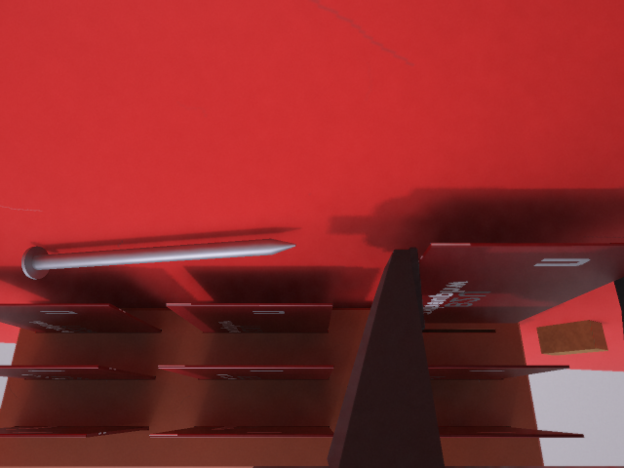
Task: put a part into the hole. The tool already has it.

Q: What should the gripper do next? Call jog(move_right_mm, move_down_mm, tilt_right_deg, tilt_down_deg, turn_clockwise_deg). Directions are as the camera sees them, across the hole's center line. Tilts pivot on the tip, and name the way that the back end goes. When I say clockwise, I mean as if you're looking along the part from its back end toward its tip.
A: jog(0.0, 0.0, 0, 0, 0)
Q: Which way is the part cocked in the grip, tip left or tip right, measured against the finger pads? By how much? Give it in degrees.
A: 0 degrees
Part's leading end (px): [446, 322]
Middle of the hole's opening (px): [432, 330]
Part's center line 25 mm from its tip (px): [466, 308]
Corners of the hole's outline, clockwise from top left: [372, 329], [492, 329], [493, 332], [372, 332]
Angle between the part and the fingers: 90 degrees
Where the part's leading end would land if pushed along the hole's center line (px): [432, 330]
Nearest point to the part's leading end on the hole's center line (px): [446, 322]
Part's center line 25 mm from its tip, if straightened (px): [467, 308]
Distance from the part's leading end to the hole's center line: 0 mm
